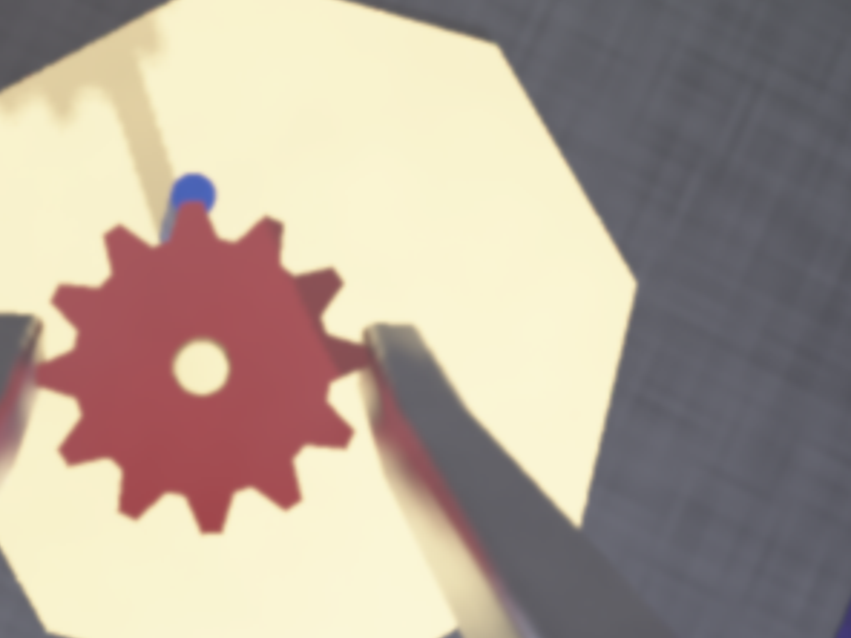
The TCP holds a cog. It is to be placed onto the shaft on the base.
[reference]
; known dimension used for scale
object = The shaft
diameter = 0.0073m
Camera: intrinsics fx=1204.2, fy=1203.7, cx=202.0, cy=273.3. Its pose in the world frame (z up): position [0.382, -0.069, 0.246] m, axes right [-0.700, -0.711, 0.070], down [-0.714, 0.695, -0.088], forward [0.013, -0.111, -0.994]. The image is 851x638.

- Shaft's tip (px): (194, 194)
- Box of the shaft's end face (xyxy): [170, 171, 217, 218]
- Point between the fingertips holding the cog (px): (202, 356)
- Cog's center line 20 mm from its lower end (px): (201, 366)
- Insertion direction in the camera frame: [-0.07, 0.09, 0.99]
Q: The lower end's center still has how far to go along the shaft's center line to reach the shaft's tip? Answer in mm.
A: Can't tell exactly when looking along the axis: probably 0 to 16 mm. A look from the side would help.
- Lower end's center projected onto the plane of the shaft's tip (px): (200, 368)
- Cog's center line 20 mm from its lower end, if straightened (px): (212, 366)
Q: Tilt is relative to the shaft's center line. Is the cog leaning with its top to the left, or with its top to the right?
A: Top to the left
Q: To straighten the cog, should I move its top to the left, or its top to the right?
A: Top to the right
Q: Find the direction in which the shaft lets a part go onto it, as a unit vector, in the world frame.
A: [0.00, 0.00, -1.00]
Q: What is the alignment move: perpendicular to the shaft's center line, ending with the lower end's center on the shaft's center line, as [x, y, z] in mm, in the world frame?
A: [19.9, -18.2, 0.0]
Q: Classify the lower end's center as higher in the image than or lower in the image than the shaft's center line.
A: Lower
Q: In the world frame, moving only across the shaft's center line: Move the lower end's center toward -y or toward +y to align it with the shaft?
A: -y
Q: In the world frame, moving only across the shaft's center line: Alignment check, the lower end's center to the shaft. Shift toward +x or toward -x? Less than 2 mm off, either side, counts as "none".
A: +x
